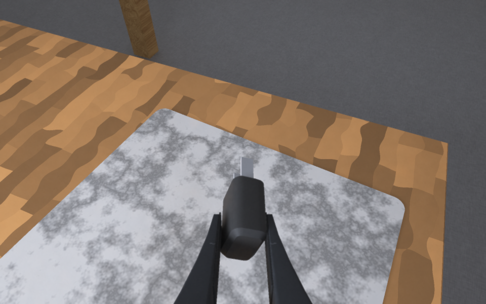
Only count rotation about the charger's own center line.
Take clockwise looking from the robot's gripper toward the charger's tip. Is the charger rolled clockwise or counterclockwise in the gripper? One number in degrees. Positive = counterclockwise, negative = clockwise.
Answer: -18.0

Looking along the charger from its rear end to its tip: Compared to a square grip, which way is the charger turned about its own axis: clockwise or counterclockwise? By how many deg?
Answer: Clockwise, 18.0 degrees

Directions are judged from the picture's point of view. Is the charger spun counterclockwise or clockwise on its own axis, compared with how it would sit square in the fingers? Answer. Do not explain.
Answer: Clockwise

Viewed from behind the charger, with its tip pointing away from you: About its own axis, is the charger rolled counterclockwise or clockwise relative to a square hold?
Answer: Clockwise
